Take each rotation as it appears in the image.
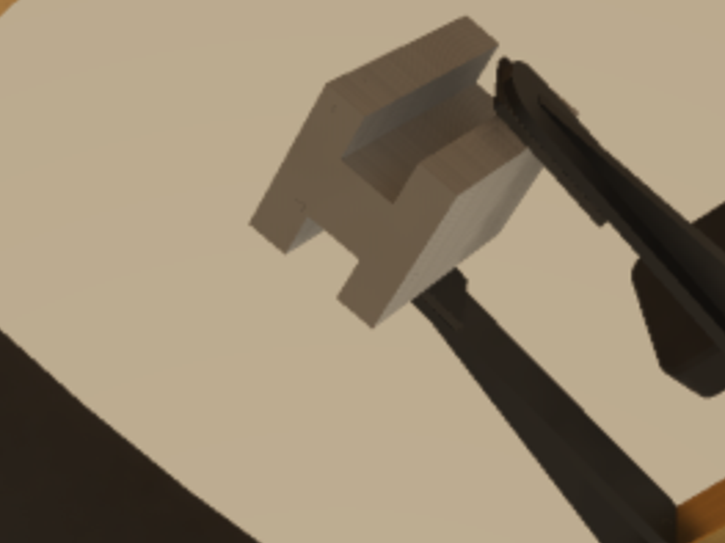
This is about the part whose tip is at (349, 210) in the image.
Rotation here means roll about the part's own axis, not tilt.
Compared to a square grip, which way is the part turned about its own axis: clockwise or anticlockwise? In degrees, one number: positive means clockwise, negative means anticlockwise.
-18
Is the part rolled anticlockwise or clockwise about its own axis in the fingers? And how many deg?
Anticlockwise, 18 degrees
